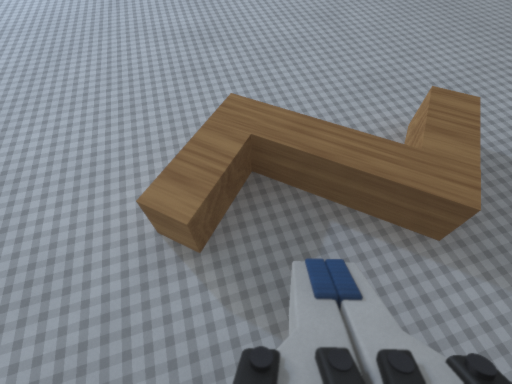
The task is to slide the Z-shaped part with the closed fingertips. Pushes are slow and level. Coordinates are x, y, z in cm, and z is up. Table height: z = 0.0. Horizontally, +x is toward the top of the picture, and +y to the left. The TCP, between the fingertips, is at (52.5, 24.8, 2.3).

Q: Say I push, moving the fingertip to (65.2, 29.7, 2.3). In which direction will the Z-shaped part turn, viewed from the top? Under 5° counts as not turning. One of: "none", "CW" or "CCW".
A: CW

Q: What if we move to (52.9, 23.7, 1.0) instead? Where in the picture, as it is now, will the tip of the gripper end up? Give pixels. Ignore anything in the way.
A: (339, 289)
